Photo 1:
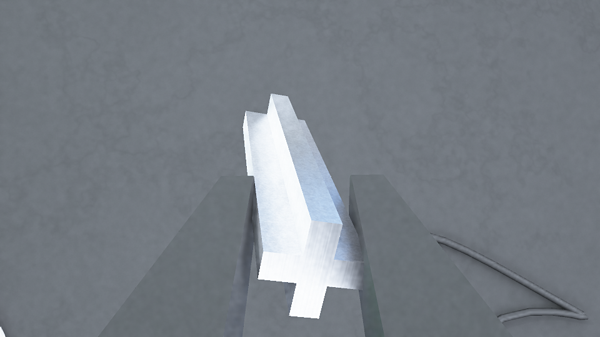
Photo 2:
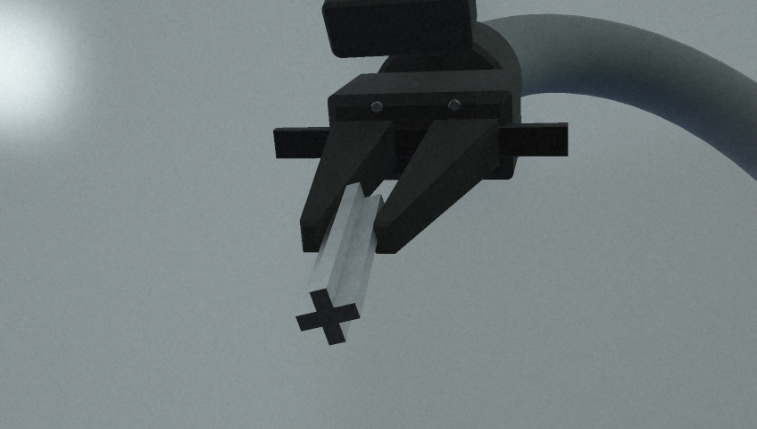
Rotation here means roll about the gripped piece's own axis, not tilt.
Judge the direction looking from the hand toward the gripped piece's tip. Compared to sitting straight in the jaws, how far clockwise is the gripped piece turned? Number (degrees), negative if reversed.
12.2
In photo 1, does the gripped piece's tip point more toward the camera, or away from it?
Away
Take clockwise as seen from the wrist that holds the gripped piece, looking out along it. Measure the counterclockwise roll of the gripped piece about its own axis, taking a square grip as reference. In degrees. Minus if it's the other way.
-12.2
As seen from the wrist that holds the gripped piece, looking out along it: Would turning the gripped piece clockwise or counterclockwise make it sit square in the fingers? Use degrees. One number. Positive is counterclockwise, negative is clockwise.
12.2
